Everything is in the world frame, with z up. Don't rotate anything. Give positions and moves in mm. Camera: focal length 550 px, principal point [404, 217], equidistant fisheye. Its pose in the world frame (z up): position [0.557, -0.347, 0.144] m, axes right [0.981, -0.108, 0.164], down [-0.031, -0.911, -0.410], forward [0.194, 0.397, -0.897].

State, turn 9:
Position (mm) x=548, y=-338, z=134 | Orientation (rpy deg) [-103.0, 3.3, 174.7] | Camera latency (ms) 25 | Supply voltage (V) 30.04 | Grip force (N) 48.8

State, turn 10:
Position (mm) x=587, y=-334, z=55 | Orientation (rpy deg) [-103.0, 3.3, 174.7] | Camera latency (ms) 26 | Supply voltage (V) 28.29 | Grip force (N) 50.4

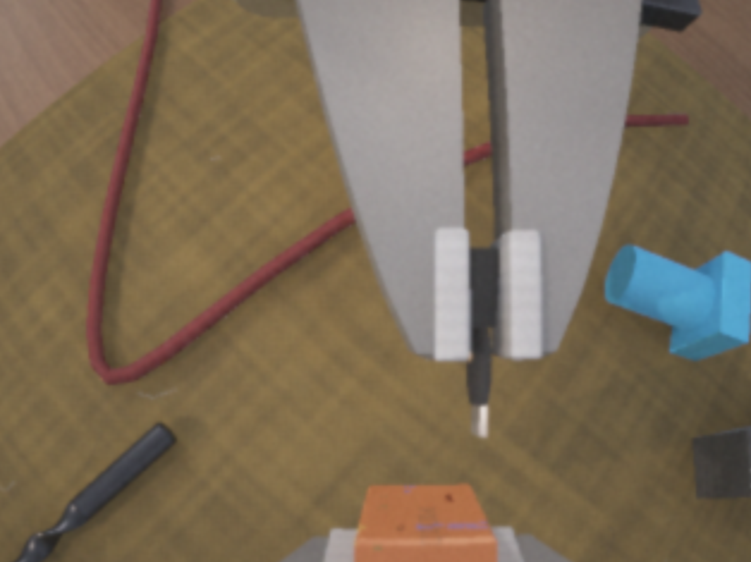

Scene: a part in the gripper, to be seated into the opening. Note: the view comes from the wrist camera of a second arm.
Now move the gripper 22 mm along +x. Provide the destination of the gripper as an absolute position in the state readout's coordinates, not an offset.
x=609, y=-334, z=55
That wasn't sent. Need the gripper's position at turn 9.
x=548, y=-338, z=134
